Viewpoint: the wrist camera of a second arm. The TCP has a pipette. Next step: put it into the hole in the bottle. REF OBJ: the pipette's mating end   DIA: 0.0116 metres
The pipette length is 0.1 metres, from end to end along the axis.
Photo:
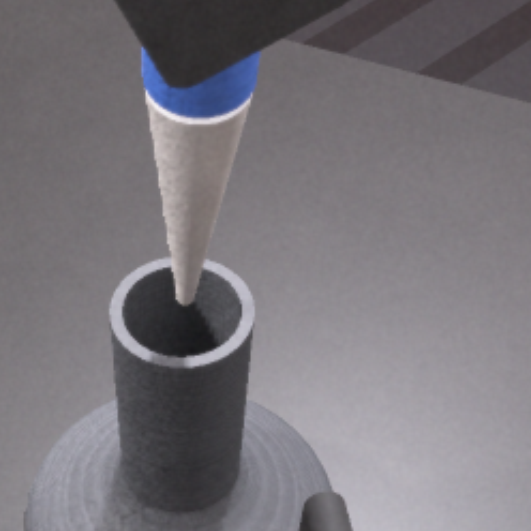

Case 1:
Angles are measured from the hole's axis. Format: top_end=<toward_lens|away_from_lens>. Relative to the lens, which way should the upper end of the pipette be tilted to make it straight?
top_end=away_from_lens
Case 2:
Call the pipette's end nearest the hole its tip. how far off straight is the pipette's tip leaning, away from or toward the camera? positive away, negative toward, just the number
+6°
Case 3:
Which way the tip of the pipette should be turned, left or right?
It should be turned to the right.
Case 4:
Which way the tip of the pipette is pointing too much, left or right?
It points too much to the left.
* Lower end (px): [185, 298]
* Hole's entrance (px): [181, 310]
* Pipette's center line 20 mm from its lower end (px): [191, 201]
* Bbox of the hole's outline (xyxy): [122, 265, 241, 357]
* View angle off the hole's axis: 41 degrees
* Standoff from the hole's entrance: 0.35 cm
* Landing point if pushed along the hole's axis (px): [185, 314]
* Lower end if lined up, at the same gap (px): [181, 293]
